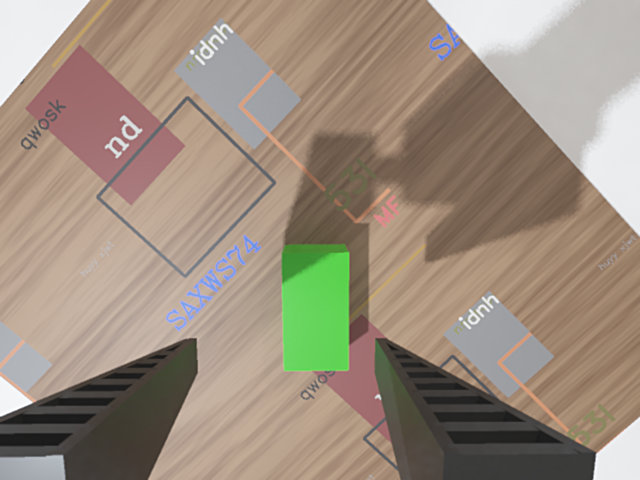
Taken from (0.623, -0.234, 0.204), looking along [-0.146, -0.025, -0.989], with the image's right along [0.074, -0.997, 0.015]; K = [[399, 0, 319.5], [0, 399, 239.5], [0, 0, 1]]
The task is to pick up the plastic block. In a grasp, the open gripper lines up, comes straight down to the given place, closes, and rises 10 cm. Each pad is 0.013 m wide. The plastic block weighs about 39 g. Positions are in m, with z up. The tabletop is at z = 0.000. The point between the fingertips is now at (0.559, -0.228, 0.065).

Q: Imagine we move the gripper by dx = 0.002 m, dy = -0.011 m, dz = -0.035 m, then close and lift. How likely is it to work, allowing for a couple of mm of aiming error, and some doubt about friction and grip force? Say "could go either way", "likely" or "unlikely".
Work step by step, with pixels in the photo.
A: Open fingertips: (244, 318) and (388, 318)
Their height above the table: 0.030 m
Way in: clear.
Between the pads: nothing. They close 0.005 m short of it.
Answer: unlikely
